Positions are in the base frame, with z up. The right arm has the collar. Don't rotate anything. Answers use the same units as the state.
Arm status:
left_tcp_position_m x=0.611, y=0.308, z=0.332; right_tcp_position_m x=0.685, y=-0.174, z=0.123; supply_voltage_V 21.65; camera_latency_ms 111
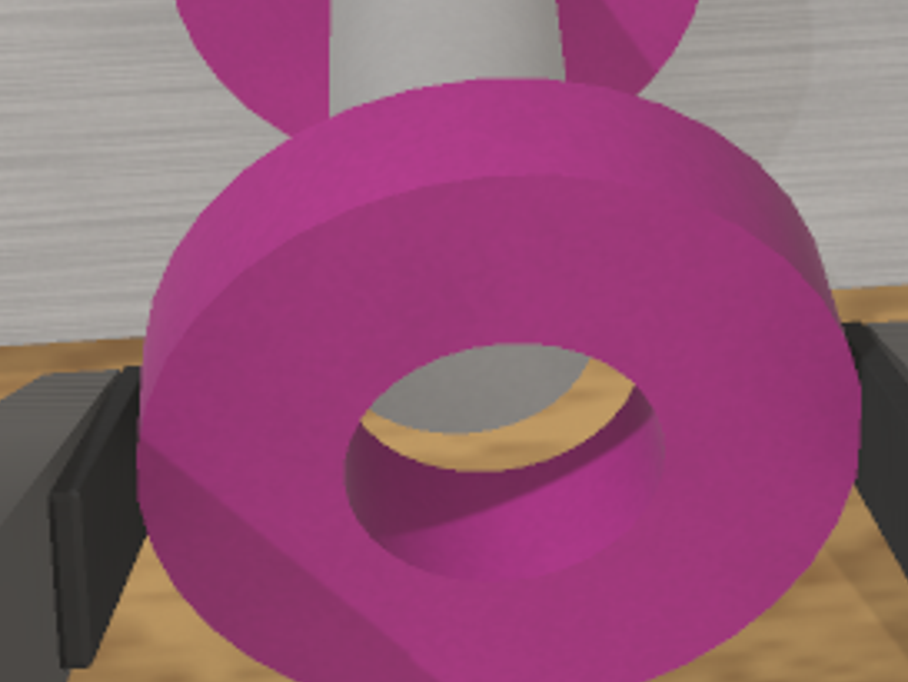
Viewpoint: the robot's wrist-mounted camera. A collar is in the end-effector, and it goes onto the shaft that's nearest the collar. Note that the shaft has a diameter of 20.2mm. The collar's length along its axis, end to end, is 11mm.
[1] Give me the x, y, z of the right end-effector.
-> x=0.685, y=-0.174, z=0.123
